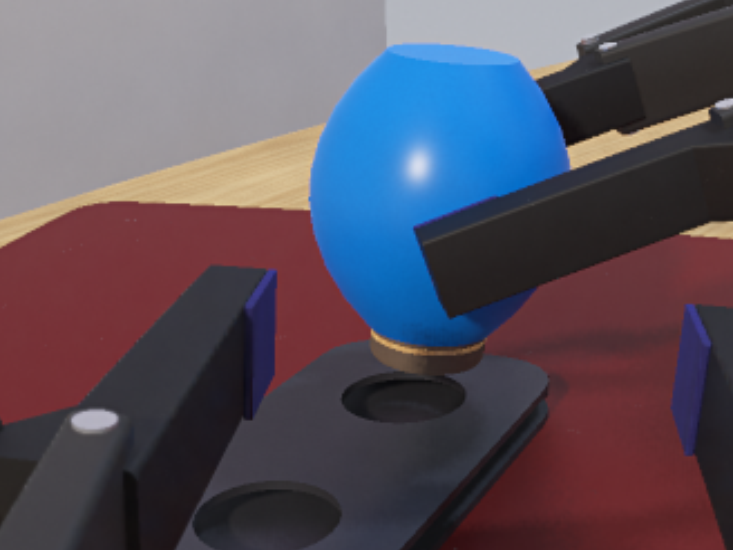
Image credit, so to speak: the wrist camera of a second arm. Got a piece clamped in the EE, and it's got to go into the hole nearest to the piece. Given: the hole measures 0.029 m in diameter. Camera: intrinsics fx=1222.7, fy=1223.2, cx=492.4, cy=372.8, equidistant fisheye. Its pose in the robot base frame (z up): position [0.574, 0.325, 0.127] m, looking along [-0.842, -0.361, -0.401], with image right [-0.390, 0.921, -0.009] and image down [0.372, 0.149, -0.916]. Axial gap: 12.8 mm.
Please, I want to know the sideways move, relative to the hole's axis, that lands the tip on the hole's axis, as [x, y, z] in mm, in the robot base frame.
[-2.7, -7.6, 0.0]
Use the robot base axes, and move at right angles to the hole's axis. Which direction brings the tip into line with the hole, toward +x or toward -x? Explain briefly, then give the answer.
Move to the right ≈ -5.5 mm, along [-0.46, 0.89, 0.00]
Move away from the viewer ≈ 5.9 mm, along [-0.89, -0.46, 0.00]
x: -5.5 × -0.46 + 5.9 × -0.89 = -2.7 mm
Answer: -x
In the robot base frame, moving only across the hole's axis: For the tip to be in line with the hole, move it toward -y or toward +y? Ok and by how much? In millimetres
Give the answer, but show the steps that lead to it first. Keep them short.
Move to the right ≈ -5.5 mm, along [-0.46, 0.89, 0.00]
Move away from the viewer ≈ 5.9 mm, along [-0.89, -0.46, 0.00]
y: -5.5 × 0.89 + 5.9 × -0.46 = -7.6 mm
Answer: 7.6 mm -y
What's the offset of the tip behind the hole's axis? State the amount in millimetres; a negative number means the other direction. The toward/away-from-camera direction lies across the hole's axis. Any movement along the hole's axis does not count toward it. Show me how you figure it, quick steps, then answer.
Tip at [426, 353], hole at [403, 395]
Gap along the axis ≈ 12.8 mm
Pushed straight in, it lands at [428, 405]
Its miss has a component of 10.9 px toward the viewer
Scale that way ≈ 1.84 px/mm
Offset = 10.9 / 1.84 = 5.9 mm
Answer: -5.9
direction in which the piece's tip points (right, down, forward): [-0.10, 0.92, 0.39]
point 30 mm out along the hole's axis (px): [398, 272]
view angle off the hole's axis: 65°
